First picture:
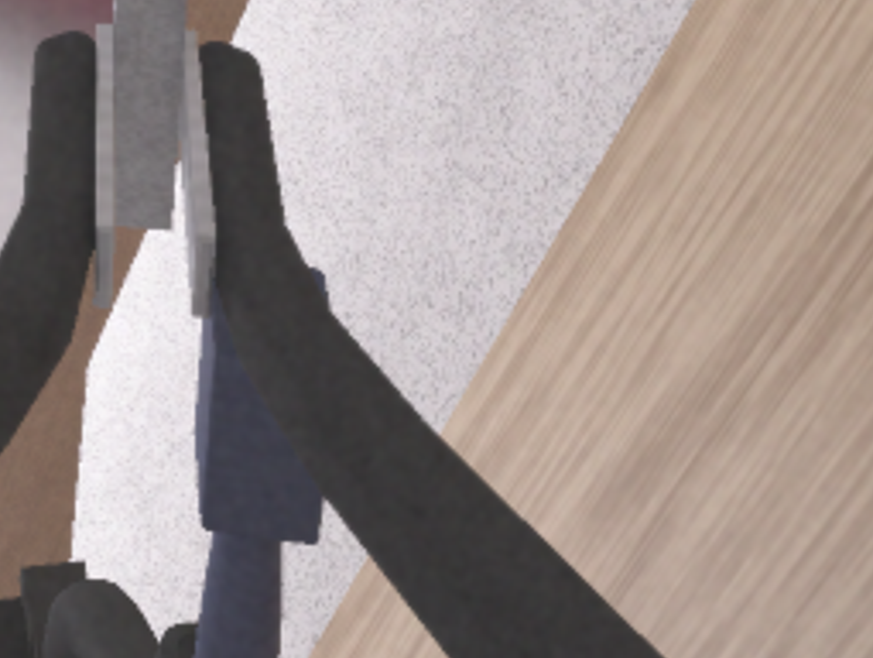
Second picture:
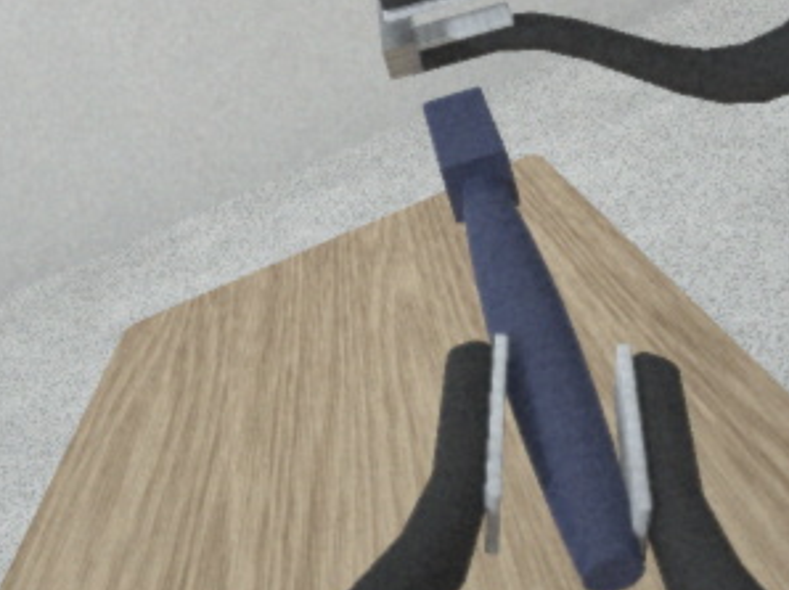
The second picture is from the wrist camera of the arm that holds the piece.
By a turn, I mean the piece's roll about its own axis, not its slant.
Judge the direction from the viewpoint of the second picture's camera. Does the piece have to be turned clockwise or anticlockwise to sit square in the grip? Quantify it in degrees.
Clockwise, 14 deg
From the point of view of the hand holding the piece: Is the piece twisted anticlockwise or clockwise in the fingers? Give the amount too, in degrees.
Anticlockwise, 14 deg
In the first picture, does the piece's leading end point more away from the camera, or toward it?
Toward
